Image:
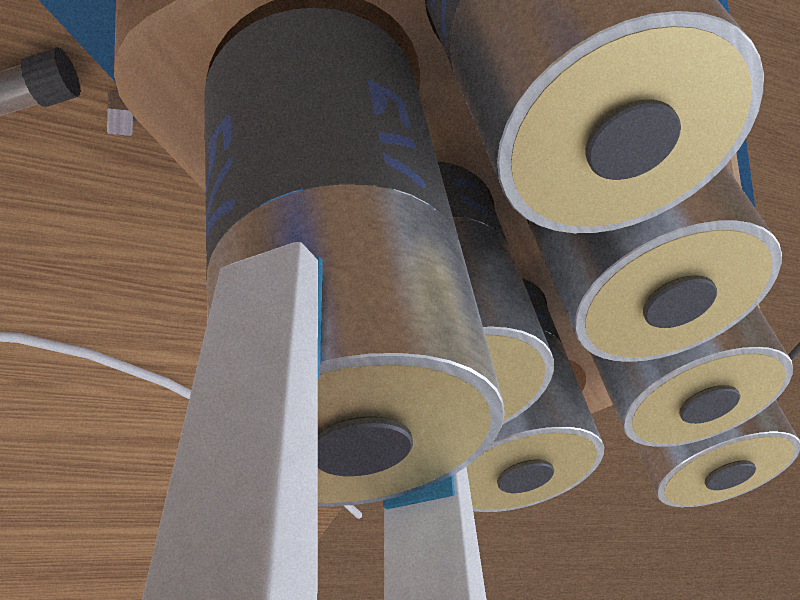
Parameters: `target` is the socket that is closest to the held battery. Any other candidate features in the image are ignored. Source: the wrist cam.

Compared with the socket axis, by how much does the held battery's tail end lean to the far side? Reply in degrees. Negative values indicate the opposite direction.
1

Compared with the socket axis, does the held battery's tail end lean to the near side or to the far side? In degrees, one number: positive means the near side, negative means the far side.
-1

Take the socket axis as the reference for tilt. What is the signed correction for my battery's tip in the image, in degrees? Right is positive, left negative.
-3°
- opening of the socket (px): [315, 91]
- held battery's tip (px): [311, 101]
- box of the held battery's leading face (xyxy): [204, 7, 414, 178]
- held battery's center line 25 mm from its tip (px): [327, 213]
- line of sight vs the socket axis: 36°
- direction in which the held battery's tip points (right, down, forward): [-0.16, -0.77, 0.62]
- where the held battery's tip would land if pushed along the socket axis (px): [310, 94]
